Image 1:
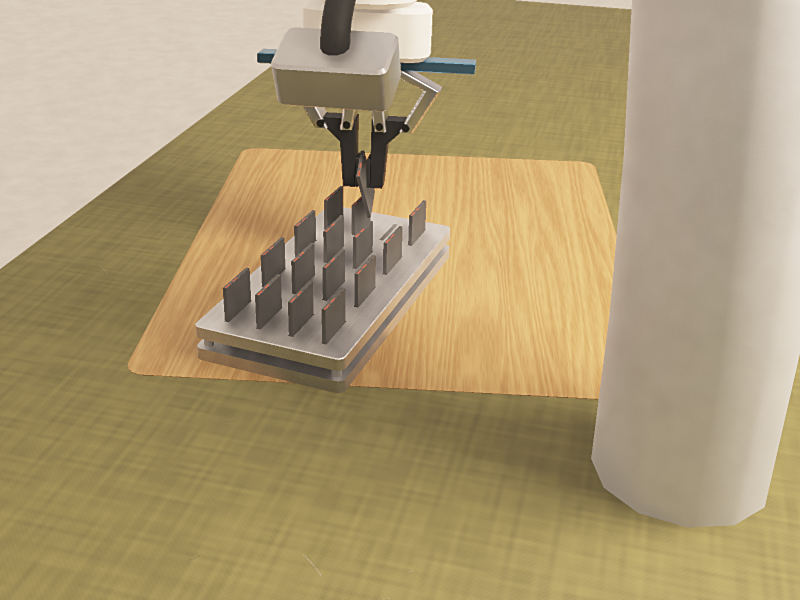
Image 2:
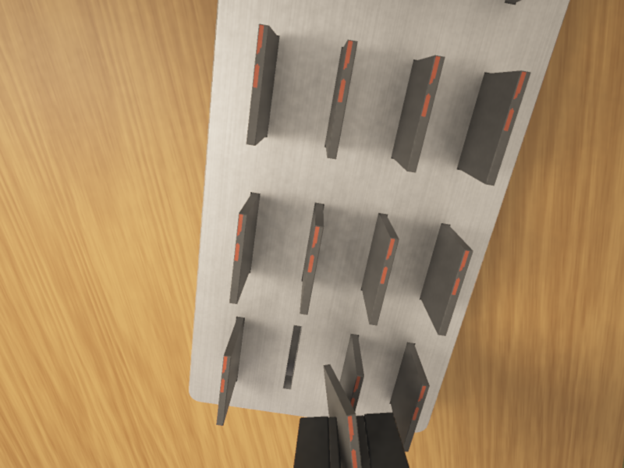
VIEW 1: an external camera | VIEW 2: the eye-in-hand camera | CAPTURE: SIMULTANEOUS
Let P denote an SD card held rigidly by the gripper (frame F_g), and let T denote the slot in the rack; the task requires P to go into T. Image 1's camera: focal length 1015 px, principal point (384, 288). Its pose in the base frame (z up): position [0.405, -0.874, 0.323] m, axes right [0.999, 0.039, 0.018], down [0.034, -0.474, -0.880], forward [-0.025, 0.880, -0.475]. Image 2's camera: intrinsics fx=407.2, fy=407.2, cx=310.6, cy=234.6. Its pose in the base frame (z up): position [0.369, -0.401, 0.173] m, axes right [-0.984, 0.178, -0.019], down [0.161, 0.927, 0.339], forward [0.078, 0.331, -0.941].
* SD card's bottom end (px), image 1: (371, 204)
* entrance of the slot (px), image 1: (388, 232)
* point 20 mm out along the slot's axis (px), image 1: (389, 201)
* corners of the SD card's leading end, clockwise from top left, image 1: (371, 191), (375, 191), (370, 217), (367, 218)
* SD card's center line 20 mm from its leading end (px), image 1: (364, 179)
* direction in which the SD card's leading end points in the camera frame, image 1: [0.19, 0.70, 0.69]
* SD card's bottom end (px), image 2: (331, 404)
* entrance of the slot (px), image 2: (292, 358)
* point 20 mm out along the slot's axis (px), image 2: (287, 403)
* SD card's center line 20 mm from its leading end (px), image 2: (345, 440)
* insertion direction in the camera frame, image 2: [0.02, -0.34, 0.94]
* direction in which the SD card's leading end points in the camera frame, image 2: [-0.13, -0.02, 0.99]
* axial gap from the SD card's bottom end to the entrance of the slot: 14 mm
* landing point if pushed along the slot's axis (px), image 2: (329, 372)
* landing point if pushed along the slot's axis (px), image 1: (371, 226)
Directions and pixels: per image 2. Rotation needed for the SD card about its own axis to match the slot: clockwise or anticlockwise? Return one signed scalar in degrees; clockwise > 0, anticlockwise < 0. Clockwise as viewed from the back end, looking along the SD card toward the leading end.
+15
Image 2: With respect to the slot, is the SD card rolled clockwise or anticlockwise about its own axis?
anticlockwise
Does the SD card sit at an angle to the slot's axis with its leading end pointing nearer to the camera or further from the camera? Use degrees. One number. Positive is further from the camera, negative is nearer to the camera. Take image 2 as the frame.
+19
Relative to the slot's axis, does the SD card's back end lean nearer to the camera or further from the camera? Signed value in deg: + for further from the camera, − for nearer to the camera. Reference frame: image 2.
-19
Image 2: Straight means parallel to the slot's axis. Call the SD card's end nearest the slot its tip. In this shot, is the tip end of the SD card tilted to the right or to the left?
It's tilted to the left.
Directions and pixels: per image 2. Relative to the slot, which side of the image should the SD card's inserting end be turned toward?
Right
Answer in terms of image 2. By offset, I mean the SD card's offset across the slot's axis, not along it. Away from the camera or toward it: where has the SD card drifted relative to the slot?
Away from it
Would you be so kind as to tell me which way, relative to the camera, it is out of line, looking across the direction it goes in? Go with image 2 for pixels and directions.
Away from the camera
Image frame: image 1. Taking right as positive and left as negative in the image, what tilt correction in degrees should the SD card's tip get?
-12°
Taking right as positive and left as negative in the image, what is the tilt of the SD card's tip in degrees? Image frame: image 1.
12°
